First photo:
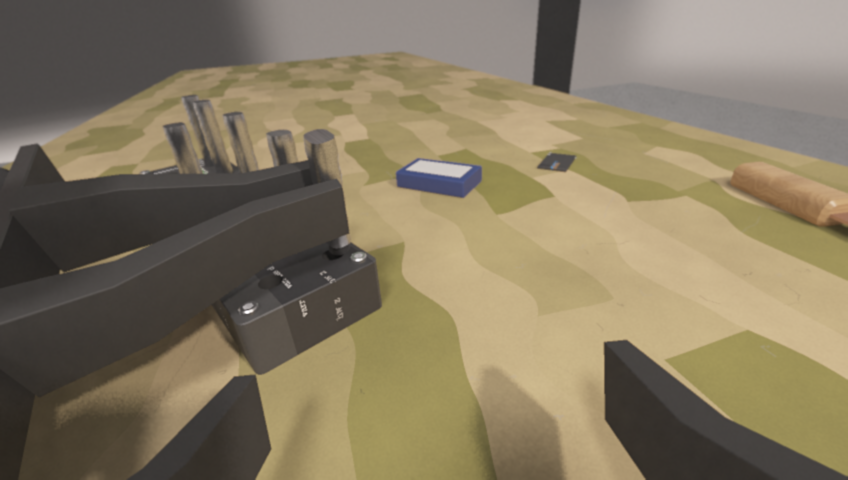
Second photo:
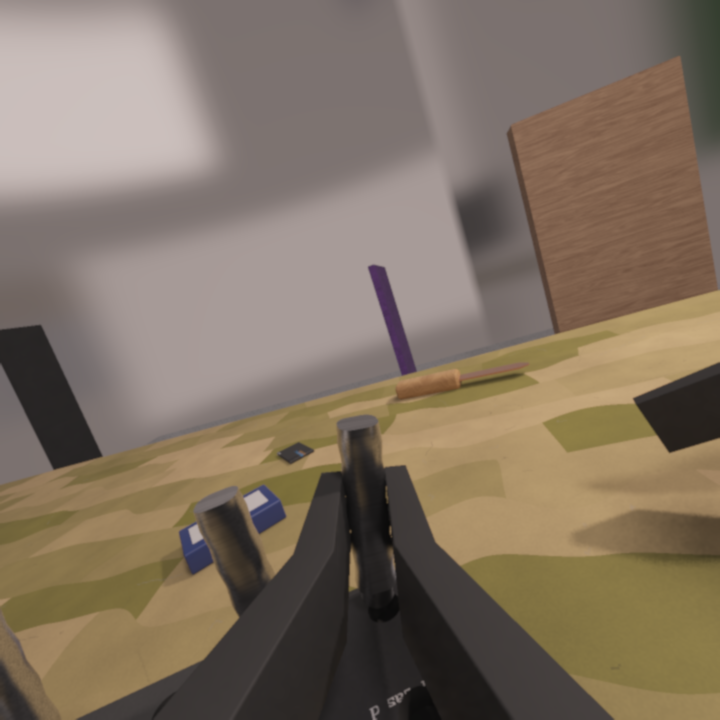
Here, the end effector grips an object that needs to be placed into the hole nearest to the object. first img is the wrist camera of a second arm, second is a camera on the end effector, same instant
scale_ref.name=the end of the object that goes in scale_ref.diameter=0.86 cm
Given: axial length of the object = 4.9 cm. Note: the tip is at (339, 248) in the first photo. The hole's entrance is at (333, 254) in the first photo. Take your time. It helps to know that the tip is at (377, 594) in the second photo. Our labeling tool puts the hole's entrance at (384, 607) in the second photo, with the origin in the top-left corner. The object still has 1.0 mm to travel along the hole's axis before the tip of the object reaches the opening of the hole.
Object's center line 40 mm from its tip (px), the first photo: (323, 161)
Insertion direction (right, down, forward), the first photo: [0.06, 0.86, 0.50]
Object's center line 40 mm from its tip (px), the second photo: (361, 457)
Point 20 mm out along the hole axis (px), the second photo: (360, 540)
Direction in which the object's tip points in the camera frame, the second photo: [0.11, 0.97, 0.21]
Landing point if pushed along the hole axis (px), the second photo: (378, 597)
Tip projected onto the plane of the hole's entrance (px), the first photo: (340, 250)

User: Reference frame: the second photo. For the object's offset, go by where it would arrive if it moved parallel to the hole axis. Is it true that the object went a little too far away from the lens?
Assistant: Yes

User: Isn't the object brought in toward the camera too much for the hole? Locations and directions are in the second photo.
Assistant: No

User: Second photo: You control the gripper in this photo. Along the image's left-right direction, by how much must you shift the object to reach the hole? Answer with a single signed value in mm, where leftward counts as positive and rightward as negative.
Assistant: -0.6 mm

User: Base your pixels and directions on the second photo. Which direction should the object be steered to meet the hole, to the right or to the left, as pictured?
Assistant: It should be steered to the right.

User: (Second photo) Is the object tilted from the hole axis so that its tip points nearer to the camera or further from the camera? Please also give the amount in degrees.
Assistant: Further, 5°

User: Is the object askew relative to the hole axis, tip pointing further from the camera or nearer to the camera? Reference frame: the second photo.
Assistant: Further

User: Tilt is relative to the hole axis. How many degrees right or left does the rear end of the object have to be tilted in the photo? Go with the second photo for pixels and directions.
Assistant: 11° left.

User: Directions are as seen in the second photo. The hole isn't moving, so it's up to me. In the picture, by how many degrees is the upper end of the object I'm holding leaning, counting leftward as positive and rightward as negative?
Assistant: -11°

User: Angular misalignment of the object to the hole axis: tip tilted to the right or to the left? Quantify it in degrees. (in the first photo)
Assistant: 0°
